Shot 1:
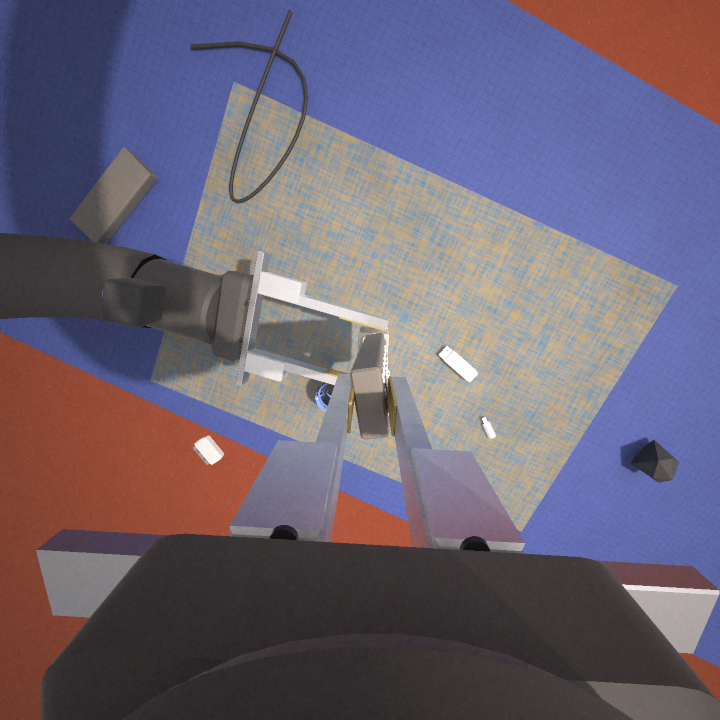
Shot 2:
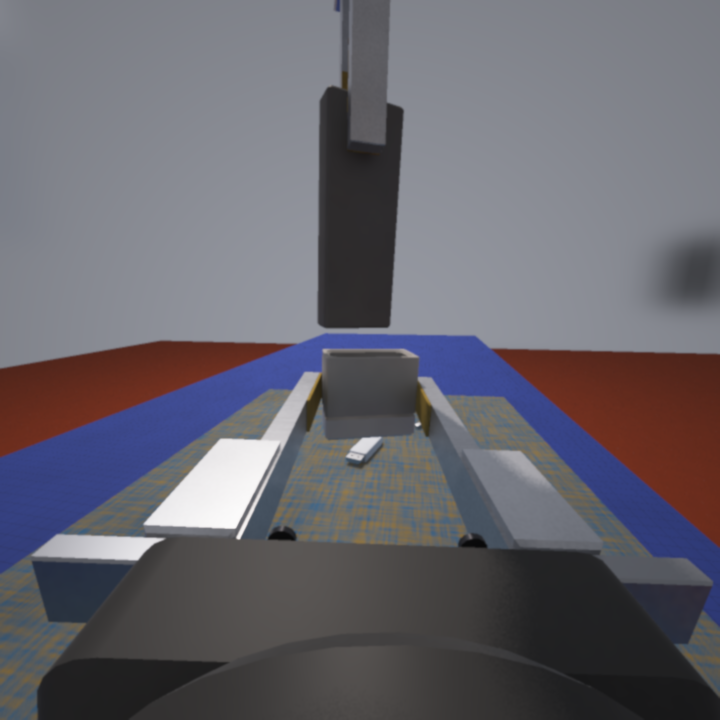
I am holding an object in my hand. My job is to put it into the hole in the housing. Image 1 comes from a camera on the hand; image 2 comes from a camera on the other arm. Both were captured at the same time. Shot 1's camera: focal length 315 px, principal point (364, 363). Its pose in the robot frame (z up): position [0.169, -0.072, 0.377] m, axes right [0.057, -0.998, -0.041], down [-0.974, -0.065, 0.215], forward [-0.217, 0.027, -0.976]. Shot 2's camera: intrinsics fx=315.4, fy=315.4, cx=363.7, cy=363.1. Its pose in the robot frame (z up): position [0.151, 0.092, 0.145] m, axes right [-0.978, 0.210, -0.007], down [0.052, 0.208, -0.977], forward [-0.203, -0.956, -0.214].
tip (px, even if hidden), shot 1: (377, 356)
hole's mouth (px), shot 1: (371, 361)
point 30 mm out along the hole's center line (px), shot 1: (371, 371)
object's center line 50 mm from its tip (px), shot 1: (374, 374)
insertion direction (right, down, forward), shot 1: [0.05, -0.26, 0.97]
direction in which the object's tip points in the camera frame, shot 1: [0.08, -0.26, 0.96]
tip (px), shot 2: (354, 326)
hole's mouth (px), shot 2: (369, 352)
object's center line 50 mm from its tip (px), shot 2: (357, 226)
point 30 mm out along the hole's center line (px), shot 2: (371, 295)
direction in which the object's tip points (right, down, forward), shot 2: [-0.04, 0.97, 0.24]
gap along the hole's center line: 13.4 mm
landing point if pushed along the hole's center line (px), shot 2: (353, 351)
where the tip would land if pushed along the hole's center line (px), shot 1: (377, 352)
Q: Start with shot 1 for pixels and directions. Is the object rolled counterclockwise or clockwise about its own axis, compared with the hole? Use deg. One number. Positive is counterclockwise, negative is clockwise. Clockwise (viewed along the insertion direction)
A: +12
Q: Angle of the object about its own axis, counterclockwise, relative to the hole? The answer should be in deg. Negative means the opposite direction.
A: +12
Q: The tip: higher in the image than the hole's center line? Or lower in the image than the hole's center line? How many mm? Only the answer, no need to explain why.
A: higher, 7.5 mm
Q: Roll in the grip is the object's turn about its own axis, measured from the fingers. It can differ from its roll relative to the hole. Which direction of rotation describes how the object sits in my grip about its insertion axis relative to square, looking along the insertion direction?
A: Counterclockwise
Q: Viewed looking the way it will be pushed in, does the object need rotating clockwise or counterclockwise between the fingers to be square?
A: clockwise
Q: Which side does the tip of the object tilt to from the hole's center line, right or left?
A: right
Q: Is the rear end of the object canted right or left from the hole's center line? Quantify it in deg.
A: left, 2 deg
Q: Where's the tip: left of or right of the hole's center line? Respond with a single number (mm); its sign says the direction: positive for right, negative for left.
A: +4.9
